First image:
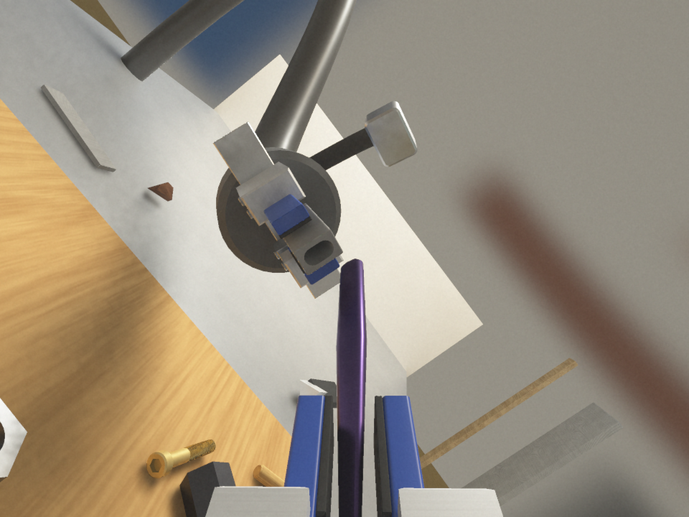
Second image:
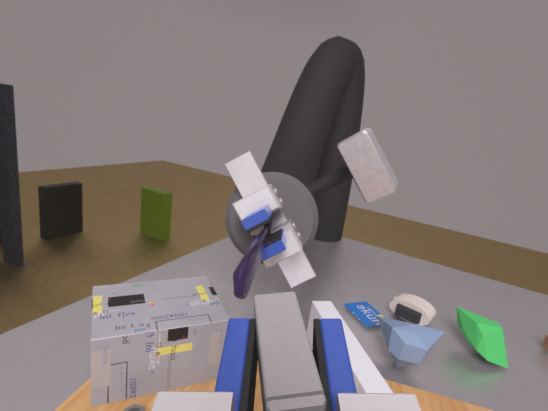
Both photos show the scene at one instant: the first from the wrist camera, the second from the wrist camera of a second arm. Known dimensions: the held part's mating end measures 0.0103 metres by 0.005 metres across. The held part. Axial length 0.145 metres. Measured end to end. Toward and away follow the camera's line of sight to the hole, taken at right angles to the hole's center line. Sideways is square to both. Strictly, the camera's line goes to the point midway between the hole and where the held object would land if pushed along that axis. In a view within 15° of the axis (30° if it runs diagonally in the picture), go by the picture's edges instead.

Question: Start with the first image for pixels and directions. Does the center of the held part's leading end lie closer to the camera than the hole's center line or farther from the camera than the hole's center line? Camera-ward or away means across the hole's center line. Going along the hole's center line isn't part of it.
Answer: Farther

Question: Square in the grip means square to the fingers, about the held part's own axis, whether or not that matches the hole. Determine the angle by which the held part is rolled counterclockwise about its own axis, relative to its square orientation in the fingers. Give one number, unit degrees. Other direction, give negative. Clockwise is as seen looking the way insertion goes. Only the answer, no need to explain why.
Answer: 27

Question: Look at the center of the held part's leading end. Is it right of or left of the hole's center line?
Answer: Right

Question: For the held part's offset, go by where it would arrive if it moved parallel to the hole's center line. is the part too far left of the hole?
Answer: no

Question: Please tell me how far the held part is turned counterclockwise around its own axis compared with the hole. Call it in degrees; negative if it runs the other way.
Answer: 0

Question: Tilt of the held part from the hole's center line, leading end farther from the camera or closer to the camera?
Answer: Farther

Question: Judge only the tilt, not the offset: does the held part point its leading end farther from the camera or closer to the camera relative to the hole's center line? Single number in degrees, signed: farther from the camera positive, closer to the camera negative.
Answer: 13

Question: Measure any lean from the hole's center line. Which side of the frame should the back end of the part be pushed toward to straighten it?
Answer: Right
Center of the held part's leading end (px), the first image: (351, 263)
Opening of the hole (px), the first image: (319, 253)
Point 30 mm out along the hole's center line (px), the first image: (343, 284)
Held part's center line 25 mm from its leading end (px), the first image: (351, 291)
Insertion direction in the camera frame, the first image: [-0.35, -0.40, 0.85]
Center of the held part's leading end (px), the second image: (238, 288)
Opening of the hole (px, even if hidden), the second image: (275, 315)
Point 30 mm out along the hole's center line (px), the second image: (265, 264)
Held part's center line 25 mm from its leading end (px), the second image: (248, 267)
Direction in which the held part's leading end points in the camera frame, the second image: [-0.06, 0.09, -0.99]
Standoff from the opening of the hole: 3 mm
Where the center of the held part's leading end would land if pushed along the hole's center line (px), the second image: (238, 294)
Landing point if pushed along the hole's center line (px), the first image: (349, 259)
